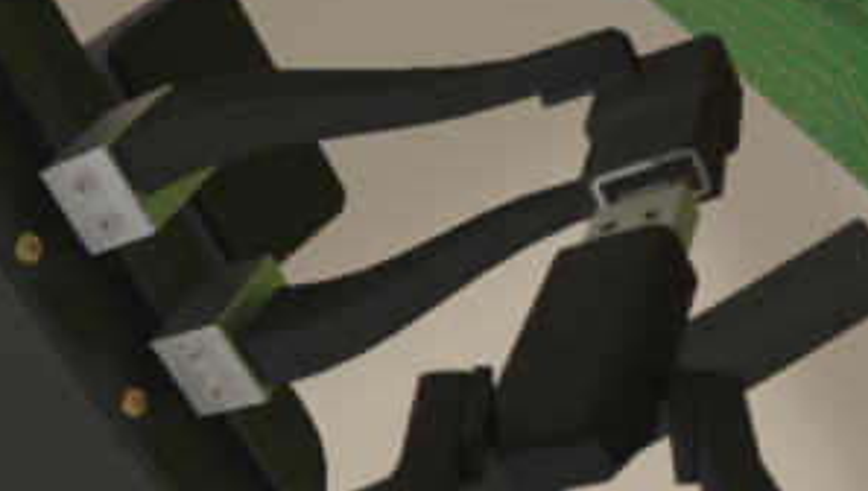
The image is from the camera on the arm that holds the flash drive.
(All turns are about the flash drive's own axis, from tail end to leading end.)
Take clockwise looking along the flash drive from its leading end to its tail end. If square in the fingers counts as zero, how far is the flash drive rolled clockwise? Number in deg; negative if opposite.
+26
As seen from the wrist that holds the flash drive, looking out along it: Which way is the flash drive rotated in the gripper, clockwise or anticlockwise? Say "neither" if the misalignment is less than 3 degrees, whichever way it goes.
anticlockwise
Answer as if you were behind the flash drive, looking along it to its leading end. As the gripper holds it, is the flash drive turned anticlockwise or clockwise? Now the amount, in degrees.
anticlockwise, 26 degrees
